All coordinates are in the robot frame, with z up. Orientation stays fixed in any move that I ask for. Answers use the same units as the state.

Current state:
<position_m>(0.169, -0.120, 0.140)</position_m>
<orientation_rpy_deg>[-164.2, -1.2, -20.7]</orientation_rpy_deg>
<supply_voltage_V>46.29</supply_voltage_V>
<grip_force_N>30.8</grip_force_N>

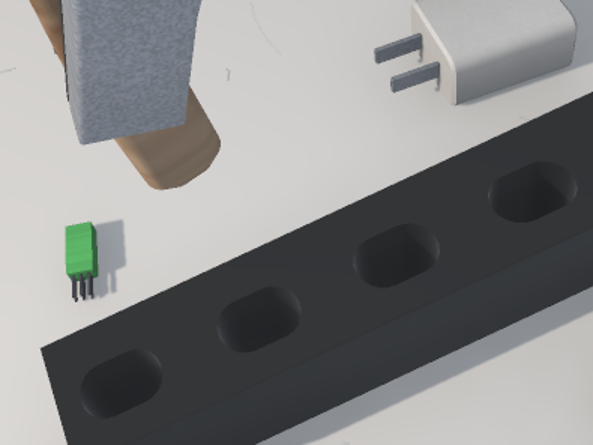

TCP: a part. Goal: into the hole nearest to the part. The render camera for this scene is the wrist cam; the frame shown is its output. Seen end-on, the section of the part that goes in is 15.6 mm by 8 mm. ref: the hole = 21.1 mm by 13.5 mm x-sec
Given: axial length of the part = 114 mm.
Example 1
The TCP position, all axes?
(0.169, -0.120, 0.140)
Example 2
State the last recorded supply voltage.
46.29 V
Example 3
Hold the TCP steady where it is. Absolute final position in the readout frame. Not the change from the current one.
(0.169, -0.120, 0.140)
